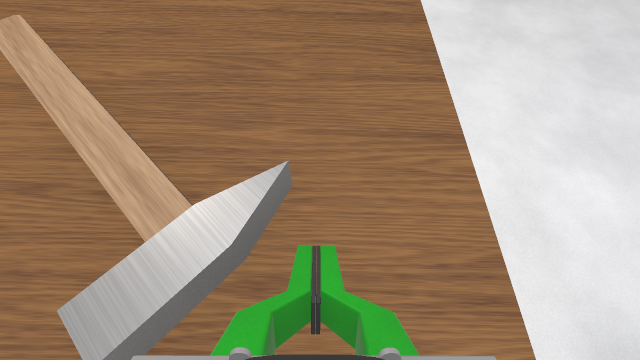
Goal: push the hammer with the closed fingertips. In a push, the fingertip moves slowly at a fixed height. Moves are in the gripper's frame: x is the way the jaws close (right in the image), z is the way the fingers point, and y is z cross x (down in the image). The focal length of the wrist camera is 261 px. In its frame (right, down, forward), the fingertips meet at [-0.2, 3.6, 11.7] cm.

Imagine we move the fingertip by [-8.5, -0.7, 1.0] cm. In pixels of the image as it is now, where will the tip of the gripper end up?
[134, 232]

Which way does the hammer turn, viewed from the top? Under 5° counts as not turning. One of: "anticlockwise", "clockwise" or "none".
none
